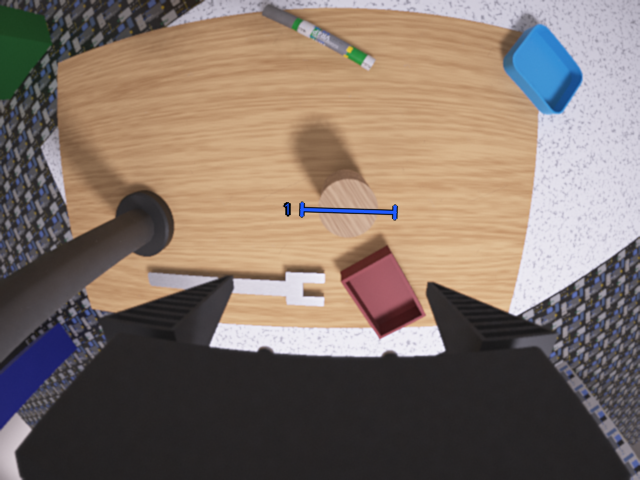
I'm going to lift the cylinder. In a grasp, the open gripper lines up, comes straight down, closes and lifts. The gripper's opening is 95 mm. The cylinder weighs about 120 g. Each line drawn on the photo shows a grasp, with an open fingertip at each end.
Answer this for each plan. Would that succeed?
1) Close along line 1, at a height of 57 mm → Yes
